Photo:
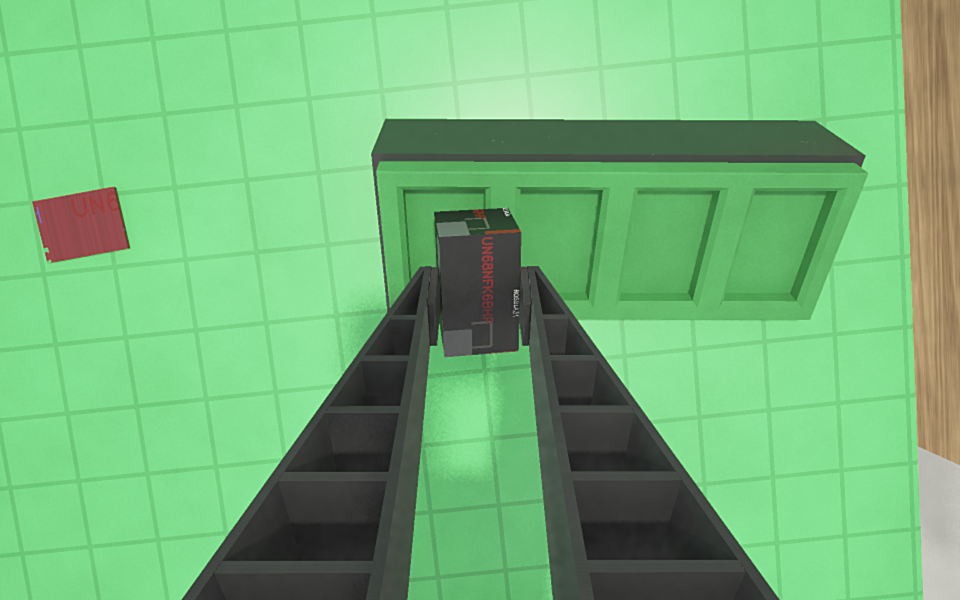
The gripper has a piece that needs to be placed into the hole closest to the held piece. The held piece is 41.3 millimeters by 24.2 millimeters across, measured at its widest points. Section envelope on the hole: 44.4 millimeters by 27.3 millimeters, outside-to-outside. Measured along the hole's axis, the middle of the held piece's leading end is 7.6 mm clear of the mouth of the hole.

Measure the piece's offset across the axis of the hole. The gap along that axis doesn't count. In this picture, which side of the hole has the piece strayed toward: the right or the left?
It has strayed toward the right.
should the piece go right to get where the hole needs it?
no
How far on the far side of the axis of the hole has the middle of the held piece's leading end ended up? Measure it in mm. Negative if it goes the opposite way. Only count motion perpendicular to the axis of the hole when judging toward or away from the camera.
1.6
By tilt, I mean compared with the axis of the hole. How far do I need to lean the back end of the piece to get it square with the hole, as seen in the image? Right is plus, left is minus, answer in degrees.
-7°
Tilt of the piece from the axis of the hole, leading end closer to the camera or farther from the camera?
Farther
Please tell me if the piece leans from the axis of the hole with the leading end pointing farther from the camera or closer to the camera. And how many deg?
8° farther
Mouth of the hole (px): (445,250)
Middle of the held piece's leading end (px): (472,267)
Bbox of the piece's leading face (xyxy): [434, 207, 508, 322]
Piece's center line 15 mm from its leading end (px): (478,286)
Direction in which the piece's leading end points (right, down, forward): [-0.13, -0.46, 0.88]
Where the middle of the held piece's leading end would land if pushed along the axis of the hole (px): (472,256)
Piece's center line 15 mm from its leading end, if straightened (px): (471,292)
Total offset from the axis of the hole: 9.6 mm
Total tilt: 10°
